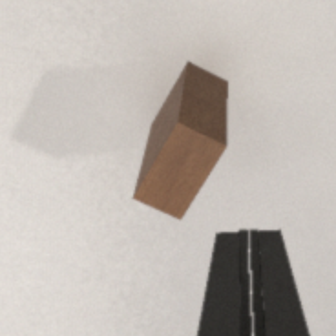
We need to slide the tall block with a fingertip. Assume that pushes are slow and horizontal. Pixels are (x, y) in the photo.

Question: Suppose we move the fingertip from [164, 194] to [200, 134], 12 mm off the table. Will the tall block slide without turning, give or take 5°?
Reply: No
